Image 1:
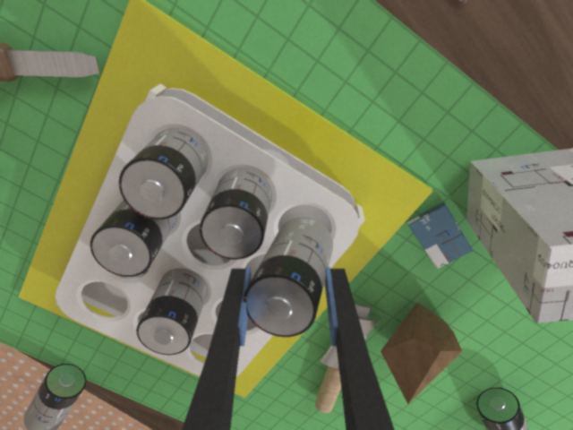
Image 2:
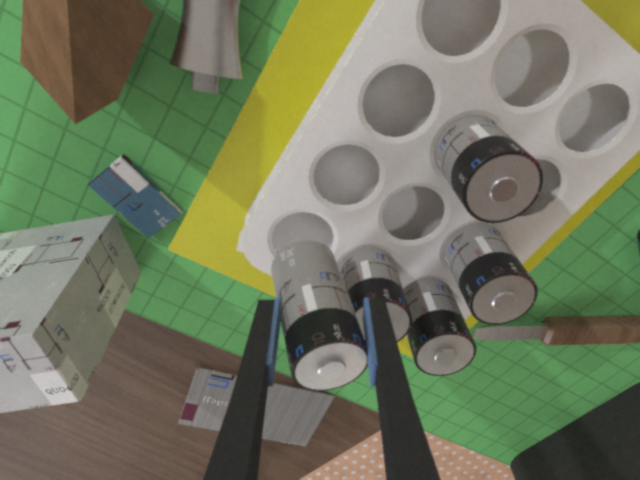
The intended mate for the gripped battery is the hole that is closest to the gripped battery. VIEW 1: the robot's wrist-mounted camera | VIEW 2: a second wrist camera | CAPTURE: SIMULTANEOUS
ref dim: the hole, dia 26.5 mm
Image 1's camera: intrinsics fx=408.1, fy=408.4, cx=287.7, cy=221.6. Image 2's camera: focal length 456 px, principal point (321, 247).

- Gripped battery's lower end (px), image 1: (304, 243)
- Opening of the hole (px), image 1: (304, 229)
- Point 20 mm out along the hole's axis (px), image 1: (304, 252)
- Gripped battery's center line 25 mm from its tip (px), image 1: (293, 270)
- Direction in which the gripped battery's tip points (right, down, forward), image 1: [0.21, -0.39, 0.90]
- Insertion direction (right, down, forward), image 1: [0.05, -0.49, 0.87]
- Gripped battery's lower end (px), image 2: (303, 265)
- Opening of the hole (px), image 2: (302, 240)
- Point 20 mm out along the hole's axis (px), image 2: (303, 267)
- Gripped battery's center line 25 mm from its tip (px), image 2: (315, 310)
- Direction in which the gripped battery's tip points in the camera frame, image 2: [-0.21, -0.62, 0.76]
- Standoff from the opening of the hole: 15.7 mm
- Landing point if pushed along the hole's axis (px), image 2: (302, 244)
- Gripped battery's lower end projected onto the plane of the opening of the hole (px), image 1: (305, 225)
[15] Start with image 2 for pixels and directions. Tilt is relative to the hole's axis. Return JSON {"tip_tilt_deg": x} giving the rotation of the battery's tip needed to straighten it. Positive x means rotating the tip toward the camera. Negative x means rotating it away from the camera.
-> {"tip_tilt_deg": -6}
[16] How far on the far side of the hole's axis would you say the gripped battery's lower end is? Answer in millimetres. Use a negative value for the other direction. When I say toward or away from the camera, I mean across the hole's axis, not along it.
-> 2.1
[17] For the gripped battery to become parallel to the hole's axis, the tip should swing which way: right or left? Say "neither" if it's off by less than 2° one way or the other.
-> Right
